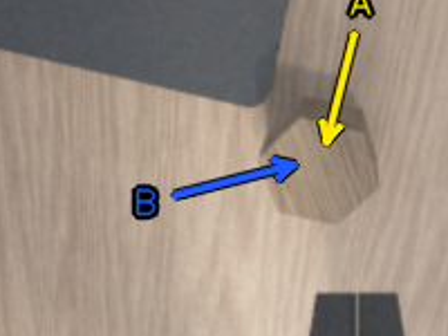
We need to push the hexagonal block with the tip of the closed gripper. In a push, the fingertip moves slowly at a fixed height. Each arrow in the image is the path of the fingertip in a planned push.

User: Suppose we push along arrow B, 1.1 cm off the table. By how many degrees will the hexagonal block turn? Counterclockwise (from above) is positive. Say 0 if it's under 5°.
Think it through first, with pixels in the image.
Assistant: The push goes from [175, 194] to [293, 164].
In the image, it goes mostly right.
The center of mass is at [320, 160].
The push's line passes through the center of mass.
Pushing right, through the center of mass, slides it with almost no turn.
Answer: 0
